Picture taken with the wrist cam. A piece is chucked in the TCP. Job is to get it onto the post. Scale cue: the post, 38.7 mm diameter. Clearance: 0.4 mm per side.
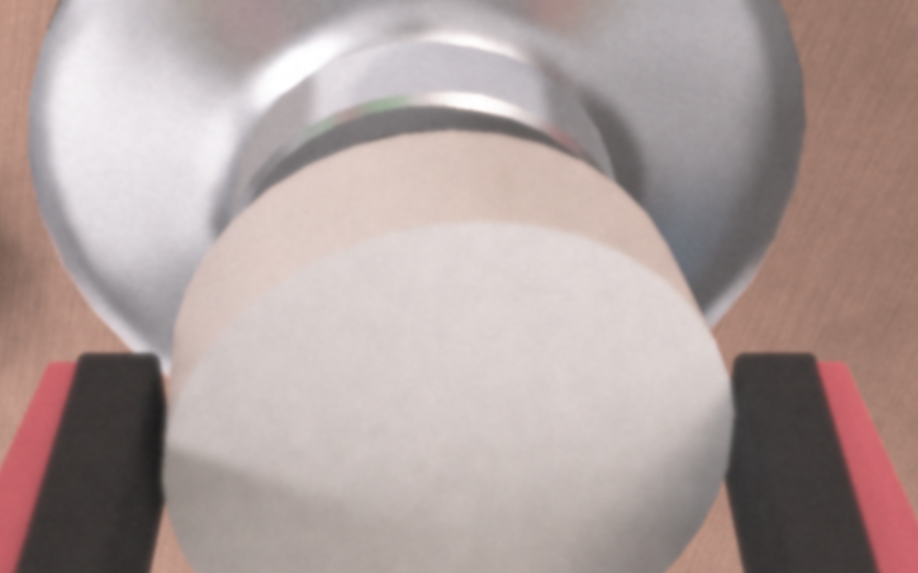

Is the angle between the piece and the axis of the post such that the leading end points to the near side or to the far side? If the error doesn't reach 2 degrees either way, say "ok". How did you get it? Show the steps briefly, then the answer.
Leading end at (433, 356)
10 mm back along its center line: (449, 434)
If it were straight, that would be at (439, 443)
The difference has a component of 7.7 px to the near side
At about 9.03 px/mm, that's 7.7 / 9.03 = 0.9 mm
Its rear end leans asin(0.9 / 10) = 5° that way, so its leading end points to the far side
=> far side
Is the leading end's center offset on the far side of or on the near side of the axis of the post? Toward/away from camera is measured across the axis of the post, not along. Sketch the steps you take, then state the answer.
Leading end at (433, 356), post at (428, 267)
Gap along the axis ≈ 14.7 mm
Pushed straight on, it lands at (426, 248)
Its miss has a component of 19.1 px to the near side
Scale that way ≈ 8.23 px/mm
Offset = 19.1 / 8.23 = 2.3 mm
=> near side
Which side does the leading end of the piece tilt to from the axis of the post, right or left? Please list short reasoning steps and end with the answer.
Leading end at (433, 356)
10 mm back along its center line: (449, 434)
If it were straight, that would be at (439, 443)
The difference has a component of 10.5 px right
At about 12.58 px/mm, that's 10.5 / 12.58 = 0.8 mm
Its rear end leans asin(0.8 / 10) = 5° that way, so its leading end points left
=> left
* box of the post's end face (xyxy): [233, 105, 620, 408]
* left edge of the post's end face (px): (235, 280)
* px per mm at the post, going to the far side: 8.2
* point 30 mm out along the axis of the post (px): (444, 516)
